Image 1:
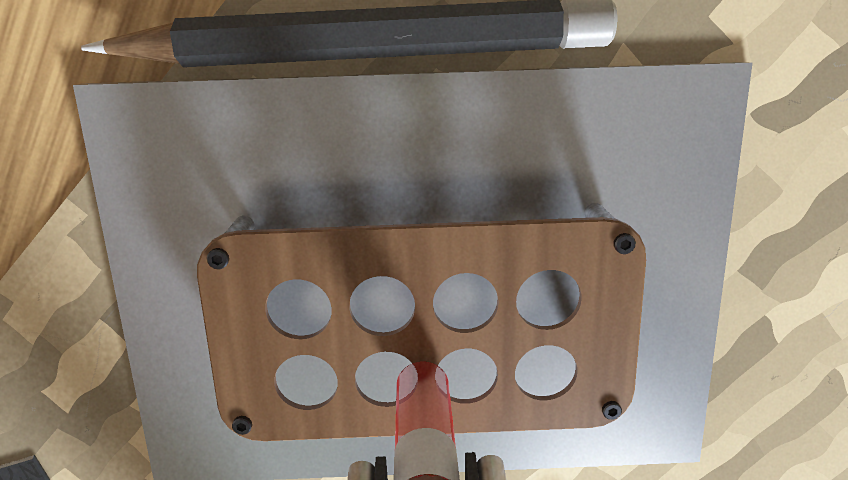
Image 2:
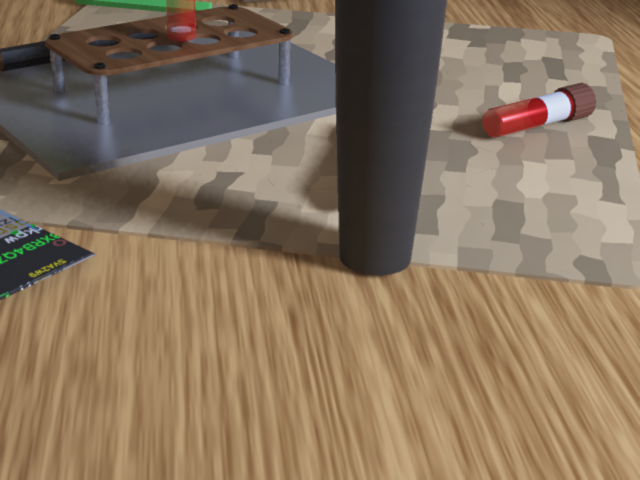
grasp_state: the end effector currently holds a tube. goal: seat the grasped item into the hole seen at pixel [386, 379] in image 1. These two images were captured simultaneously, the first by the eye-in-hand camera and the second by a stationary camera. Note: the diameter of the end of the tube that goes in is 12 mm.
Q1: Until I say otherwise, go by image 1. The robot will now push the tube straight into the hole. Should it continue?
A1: No. Shift the tube 8 mm left. Then push it straight in.
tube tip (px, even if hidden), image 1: (422, 382)
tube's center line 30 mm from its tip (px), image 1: (426, 467)
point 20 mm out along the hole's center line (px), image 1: (383, 431)
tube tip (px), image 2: (181, 37)
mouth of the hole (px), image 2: (164, 45)
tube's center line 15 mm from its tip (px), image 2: (180, 2)
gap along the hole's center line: 2 mm
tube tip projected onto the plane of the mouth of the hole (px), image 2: (182, 42)
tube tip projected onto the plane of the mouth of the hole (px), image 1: (422, 377)
